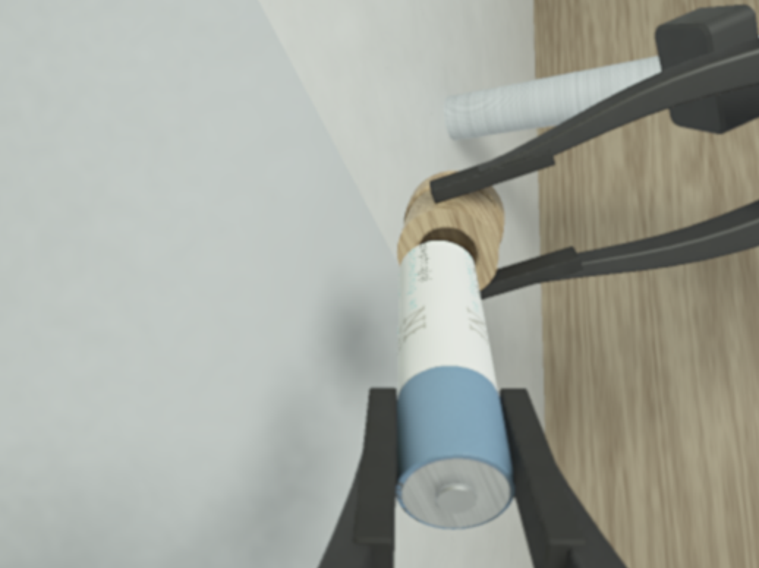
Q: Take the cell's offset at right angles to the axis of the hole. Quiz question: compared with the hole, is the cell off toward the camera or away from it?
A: Toward it

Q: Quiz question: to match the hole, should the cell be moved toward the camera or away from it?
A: Away from it

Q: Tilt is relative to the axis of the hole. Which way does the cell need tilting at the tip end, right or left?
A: Right

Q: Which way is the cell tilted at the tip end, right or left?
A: Left

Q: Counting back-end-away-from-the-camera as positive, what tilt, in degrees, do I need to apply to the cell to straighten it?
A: -2 degrees

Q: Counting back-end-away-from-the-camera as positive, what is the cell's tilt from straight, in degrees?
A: 2 degrees

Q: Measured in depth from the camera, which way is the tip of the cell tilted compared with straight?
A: Toward the camera
